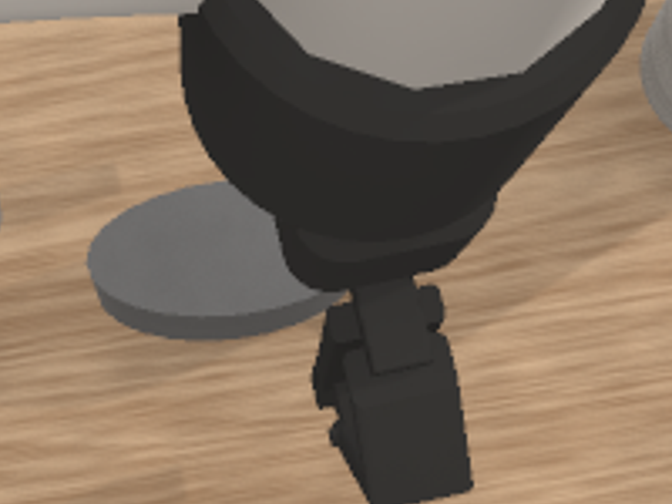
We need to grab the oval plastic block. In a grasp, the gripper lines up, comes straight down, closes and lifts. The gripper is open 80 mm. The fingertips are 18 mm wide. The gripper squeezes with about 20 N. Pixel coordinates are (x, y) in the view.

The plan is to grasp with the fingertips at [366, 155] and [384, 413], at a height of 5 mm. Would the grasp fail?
Yes
